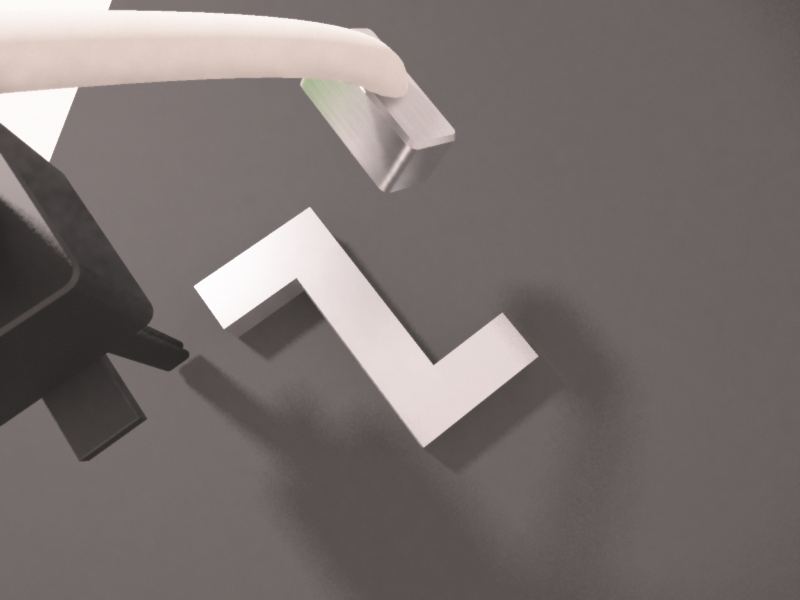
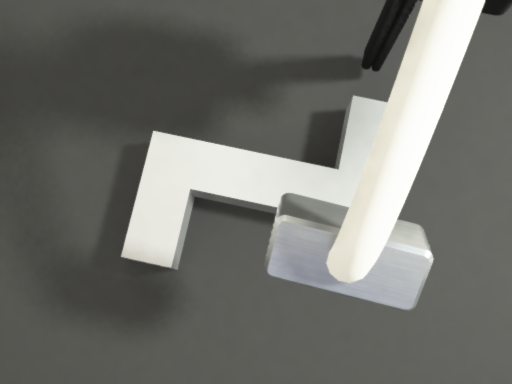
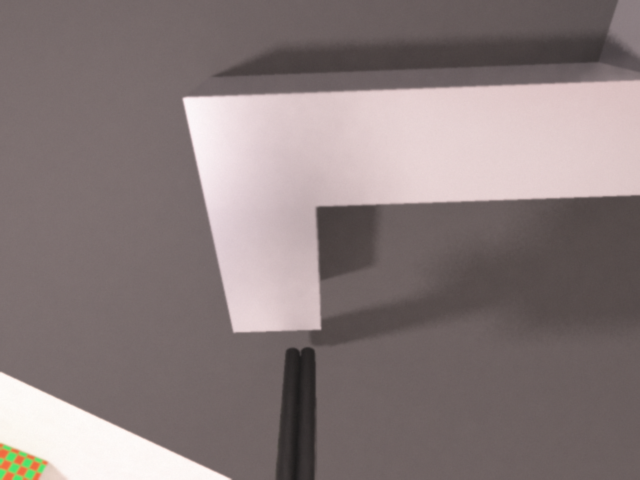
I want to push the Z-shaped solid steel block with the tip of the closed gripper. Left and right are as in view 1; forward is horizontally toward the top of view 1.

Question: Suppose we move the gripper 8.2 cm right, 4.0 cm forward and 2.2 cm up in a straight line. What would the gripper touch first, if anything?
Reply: The Z-shaped solid steel block
